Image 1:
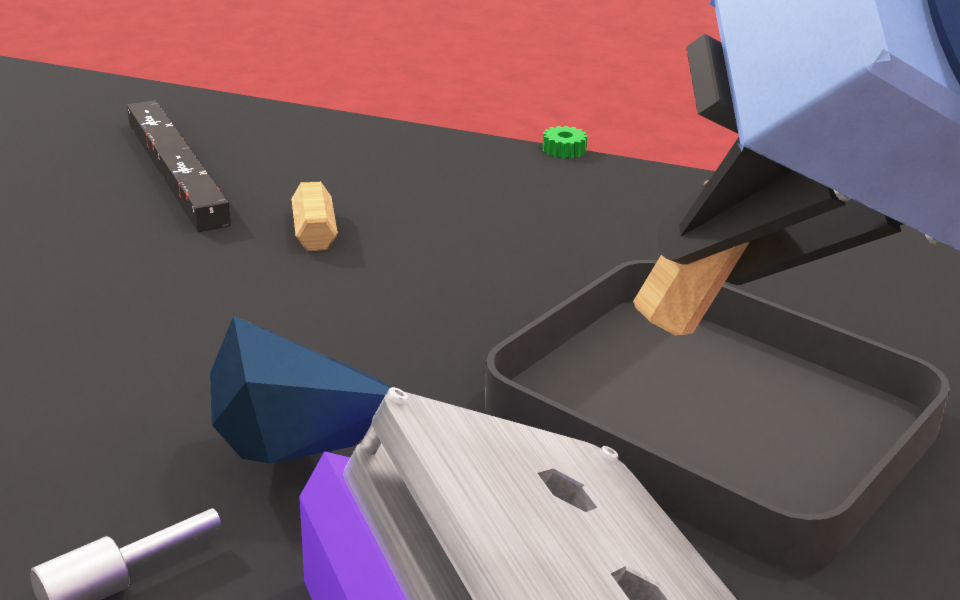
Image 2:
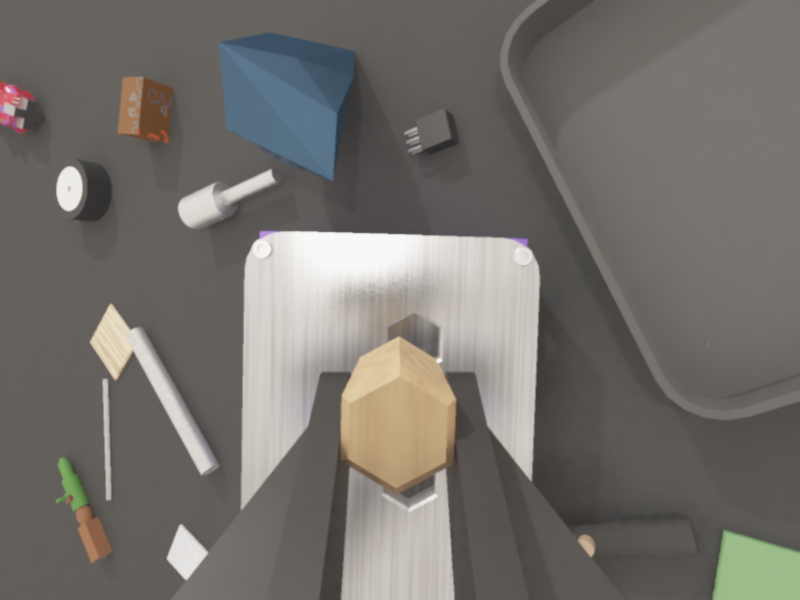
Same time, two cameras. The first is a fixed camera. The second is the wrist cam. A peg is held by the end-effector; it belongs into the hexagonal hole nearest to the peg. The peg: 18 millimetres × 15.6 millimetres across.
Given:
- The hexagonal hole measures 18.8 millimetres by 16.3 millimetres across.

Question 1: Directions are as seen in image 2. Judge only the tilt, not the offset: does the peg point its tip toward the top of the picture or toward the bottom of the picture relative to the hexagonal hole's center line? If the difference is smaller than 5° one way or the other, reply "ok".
ok

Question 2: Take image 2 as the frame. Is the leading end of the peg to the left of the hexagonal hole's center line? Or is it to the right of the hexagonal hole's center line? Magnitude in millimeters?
5.3 mm left

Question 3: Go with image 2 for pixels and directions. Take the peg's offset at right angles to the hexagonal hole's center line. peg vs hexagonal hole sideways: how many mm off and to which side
5.3 mm, left

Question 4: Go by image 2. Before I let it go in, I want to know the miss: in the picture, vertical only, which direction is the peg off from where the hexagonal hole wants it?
Down

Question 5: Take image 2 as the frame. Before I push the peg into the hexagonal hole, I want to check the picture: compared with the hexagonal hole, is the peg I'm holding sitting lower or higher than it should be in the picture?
lower

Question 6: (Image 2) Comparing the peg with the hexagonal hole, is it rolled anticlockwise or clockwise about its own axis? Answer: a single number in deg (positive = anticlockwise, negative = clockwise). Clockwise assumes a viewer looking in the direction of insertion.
0
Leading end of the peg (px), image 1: [660, 321]
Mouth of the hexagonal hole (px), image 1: [569, 489]
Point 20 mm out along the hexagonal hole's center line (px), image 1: [605, 431]
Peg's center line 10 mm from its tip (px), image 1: [680, 289]
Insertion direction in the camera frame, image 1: [-0.48, 0.83, 0.27]
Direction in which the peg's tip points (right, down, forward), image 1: [-0.47, 0.84, 0.27]
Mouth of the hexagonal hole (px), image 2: [413, 343]
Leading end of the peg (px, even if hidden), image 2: [397, 379]
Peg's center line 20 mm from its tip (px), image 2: [397, 401]
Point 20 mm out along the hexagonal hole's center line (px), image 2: [416, 352]
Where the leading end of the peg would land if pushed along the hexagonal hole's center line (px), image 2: [396, 345]
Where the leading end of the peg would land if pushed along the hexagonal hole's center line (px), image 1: [556, 488]
